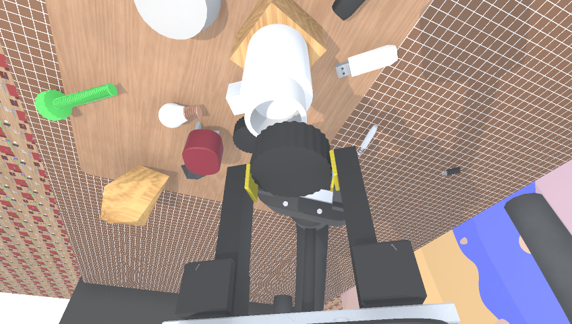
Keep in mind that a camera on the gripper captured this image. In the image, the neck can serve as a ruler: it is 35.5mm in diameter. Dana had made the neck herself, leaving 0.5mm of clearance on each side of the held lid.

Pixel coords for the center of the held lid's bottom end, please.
(291, 149)

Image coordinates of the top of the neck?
(275, 121)

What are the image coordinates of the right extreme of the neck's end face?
(305, 121)

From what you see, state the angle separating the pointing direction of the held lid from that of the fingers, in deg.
4.1

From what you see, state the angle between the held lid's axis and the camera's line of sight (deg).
46.6

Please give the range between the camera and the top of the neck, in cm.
16.4 cm

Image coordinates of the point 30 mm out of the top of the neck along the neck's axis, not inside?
(274, 160)

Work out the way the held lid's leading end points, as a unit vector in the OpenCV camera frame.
[0.04, -0.75, 0.66]

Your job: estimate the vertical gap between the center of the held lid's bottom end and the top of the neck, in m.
0.0146

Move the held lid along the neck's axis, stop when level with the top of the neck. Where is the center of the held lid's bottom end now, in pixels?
(291, 131)

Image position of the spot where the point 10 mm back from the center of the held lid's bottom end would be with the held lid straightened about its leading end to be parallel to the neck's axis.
(292, 163)

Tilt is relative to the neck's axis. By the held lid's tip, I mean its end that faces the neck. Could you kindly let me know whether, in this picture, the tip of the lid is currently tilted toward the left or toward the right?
The tip is tilted toward the right.

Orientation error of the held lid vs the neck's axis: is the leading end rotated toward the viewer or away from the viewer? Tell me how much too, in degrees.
0.6° toward

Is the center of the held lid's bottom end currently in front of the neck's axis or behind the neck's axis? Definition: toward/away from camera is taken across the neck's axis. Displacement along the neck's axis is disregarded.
Behind

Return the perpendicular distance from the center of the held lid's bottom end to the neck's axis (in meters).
0.0121
